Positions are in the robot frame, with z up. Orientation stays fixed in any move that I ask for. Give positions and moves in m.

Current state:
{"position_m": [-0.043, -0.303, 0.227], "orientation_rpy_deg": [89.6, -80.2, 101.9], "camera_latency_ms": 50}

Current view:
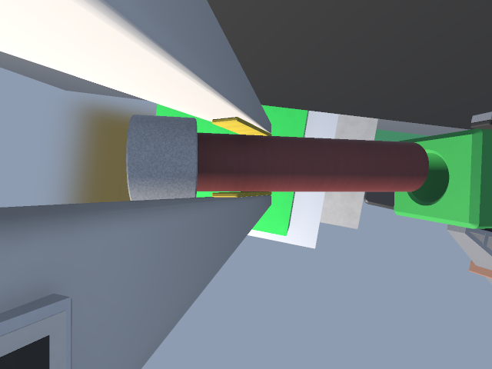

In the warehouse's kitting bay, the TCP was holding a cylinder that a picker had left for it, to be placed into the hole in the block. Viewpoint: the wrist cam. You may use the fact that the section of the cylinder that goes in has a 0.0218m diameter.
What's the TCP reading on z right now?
0.227 m
